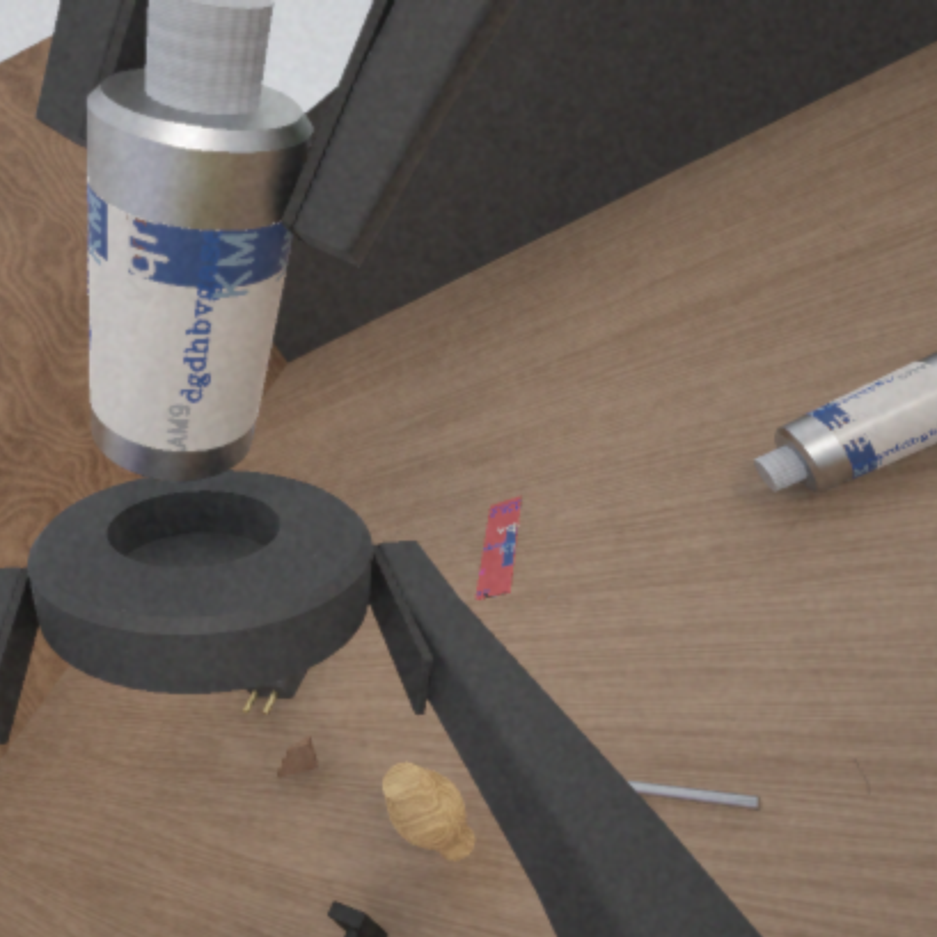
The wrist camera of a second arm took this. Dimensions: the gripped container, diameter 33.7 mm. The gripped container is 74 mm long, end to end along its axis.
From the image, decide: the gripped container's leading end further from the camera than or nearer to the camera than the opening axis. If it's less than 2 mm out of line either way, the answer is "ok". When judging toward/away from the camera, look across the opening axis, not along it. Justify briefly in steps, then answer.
Leading end at [171, 435], opening at [193, 524]
Gap along the axis ≈ 23.5 mm
Pushed straight in, it lands at [179, 535]
Its miss has a component of 9.2 px nearer to the camera
Scale that way ≈ 1.92 px/mm
Offset = 9.2 / 1.92 = 4.8 mm
Answer: nearer

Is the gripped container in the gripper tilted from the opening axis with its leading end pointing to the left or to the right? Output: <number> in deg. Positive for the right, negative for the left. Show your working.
Leading end at [171, 435]
50 mm back along its center line: [194, 182]
If it were straight, that would be at [149, 163]
The difference has a component of 42.2 px to the right
At about 5.96 px/mm, that's 42.2 / 5.96 = 7.1 mm
Its tail end leans asin(7.1 / 50) = 8° that way, so its leading end points to the left
Answer: -8

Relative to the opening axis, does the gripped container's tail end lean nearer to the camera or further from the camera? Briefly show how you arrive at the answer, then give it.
If it were straight, the gripped container would be seen about 72° from end-on
It's seen about 53° from end-on
Its tail end leans 72 - 53 = 19° nearer to the camera, so its leading end points further from the camera
Answer: nearer

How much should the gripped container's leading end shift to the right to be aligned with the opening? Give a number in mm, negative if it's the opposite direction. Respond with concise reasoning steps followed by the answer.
Leading end at [171, 435], opening at [193, 524]
Gap along the axis ≈ 23.5 mm
Pushed straight in, it lands at [179, 535]
Its miss has a component of 14.3 px to the left
Scale that way ≈ 4.38 px/mm
Offset = 14.3 / 4.38 = 3.3 mm
Answer: 3.3
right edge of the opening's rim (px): [279, 518]
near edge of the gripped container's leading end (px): [171, 481]
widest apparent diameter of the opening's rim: 174 px
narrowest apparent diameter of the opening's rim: 76 px
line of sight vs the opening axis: 64 degrees
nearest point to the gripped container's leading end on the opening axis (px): [186, 427]
